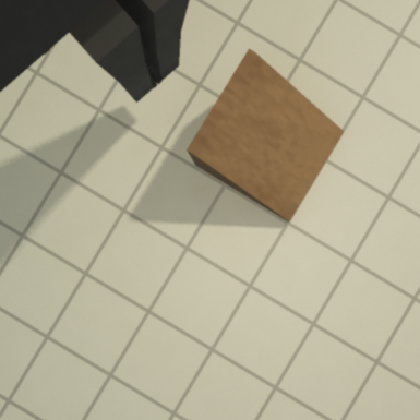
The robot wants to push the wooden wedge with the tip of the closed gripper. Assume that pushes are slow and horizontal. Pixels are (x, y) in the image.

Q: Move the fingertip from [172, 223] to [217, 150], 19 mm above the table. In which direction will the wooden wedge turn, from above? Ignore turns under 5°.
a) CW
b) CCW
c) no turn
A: a
